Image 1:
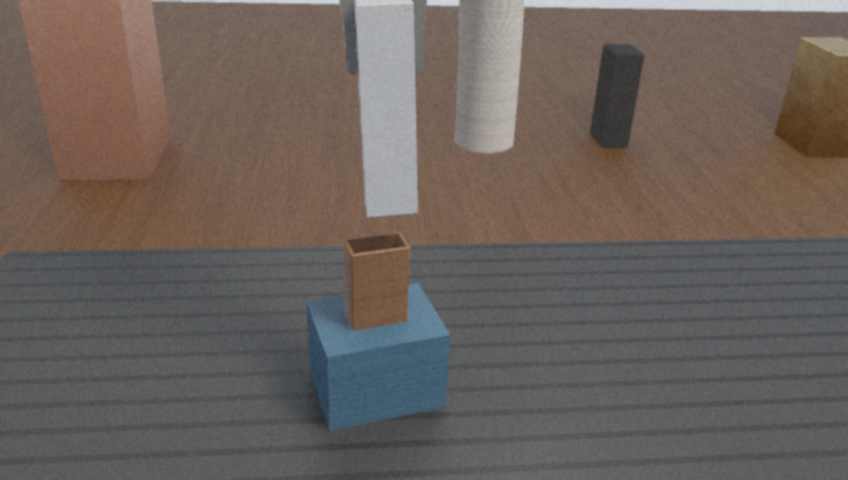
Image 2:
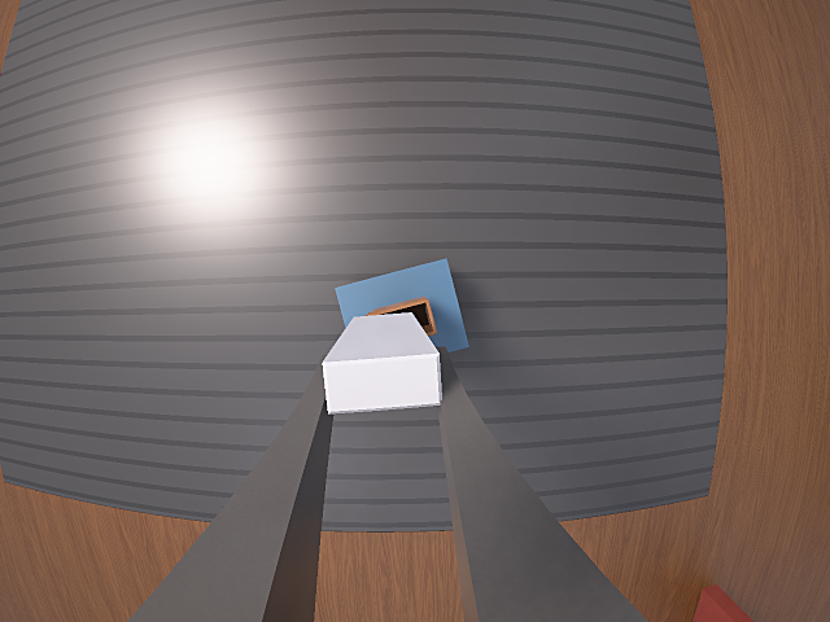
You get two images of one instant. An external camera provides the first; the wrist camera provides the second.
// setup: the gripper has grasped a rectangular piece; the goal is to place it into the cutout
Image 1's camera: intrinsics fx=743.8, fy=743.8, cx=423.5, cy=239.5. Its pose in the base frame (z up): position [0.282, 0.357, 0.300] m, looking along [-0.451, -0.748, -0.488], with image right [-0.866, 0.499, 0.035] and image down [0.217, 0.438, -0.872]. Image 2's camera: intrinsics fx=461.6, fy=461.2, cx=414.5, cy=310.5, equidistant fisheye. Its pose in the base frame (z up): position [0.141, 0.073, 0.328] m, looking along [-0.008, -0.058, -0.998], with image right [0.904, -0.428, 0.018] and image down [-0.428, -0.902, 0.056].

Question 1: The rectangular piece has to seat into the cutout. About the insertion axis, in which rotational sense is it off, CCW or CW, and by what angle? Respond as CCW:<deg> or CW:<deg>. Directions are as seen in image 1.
CW:10
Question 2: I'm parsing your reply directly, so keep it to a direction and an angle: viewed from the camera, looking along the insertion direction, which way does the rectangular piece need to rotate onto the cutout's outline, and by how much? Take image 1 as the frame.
counterclockwise 10°
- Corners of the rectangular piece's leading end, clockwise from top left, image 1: x=367, y=208, x=413, y=205, x=415, y=213, x=368, y=217
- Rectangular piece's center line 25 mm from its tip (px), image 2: x=383, y=335
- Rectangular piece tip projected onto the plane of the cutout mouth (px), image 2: x=385, y=324
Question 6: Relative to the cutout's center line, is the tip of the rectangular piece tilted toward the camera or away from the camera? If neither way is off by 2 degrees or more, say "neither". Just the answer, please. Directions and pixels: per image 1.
neither
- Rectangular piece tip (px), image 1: x=391, y=211
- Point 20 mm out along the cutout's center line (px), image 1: x=376, y=208
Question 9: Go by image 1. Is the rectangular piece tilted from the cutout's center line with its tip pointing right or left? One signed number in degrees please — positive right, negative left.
3
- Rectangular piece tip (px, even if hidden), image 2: x=383, y=327
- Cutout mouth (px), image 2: x=401, y=324
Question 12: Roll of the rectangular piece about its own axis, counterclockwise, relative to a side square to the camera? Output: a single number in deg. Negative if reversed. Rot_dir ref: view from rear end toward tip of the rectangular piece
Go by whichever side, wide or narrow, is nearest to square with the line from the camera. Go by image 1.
6
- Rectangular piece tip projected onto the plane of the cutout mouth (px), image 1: x=390, y=243
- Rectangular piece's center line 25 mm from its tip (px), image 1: x=389, y=165
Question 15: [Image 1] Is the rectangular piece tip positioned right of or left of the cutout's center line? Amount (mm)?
7.4 mm right
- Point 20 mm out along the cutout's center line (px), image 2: x=400, y=328
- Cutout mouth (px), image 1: x=376, y=243
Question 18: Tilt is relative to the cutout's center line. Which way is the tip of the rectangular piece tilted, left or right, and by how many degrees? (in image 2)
Left, 3 degrees
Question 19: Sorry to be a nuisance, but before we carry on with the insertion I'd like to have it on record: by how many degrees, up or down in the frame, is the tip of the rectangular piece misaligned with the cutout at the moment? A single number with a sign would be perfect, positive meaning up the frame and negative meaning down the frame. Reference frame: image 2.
+2°
